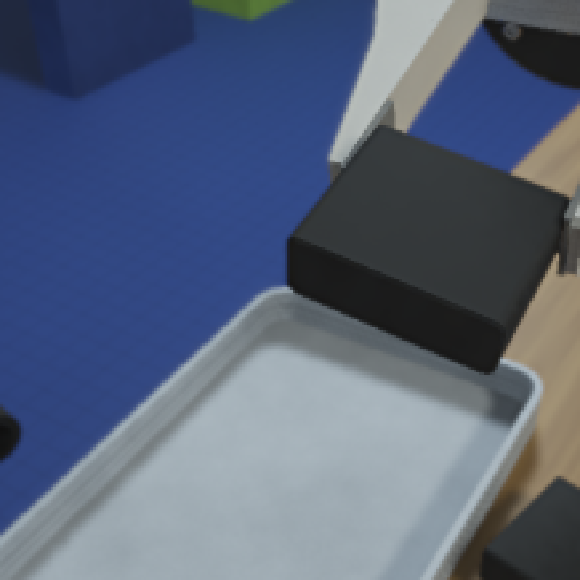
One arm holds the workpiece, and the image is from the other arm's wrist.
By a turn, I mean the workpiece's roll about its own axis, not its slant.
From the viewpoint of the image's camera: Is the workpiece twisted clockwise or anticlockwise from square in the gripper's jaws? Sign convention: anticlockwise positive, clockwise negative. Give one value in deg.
-8

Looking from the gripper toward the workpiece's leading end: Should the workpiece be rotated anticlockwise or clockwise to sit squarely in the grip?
clockwise

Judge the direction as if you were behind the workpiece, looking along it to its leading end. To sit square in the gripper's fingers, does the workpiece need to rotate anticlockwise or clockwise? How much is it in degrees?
8° clockwise
